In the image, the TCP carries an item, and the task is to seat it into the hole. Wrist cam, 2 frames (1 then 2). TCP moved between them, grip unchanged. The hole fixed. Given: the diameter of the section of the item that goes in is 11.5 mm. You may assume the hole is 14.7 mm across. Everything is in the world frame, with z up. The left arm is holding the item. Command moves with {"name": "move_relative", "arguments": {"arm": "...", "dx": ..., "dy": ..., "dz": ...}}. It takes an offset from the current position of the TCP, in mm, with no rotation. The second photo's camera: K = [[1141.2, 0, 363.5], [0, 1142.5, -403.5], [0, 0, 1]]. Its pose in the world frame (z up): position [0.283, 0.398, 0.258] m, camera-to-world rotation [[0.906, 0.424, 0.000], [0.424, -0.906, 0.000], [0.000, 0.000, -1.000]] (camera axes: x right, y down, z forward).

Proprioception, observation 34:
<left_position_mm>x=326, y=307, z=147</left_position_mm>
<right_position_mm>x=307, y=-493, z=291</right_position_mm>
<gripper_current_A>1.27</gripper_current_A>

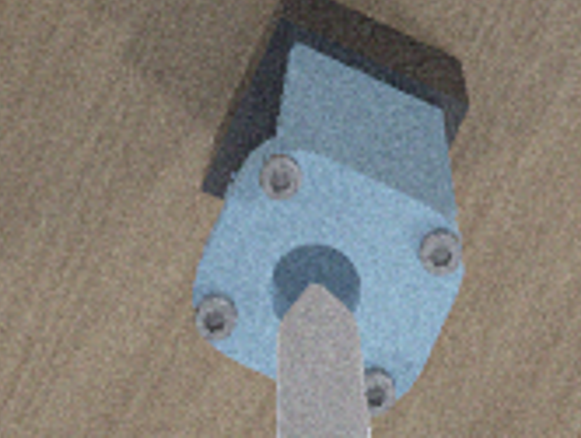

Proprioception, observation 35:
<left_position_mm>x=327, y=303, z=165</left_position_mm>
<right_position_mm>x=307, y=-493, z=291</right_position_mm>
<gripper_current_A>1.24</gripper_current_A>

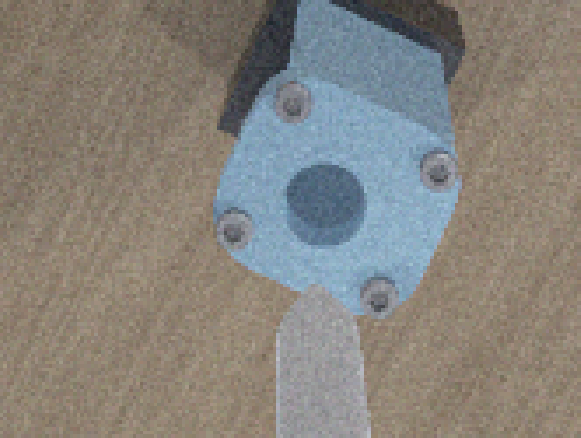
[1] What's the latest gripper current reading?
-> 1.24 A

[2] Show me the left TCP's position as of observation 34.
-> x=326, y=307, z=147

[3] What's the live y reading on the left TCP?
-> 303 mm

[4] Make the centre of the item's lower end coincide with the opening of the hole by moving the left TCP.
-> {"name": "move_relative", "arguments": {"arm": "left", "dx": 1, "dy": -2, "dz": -28}}
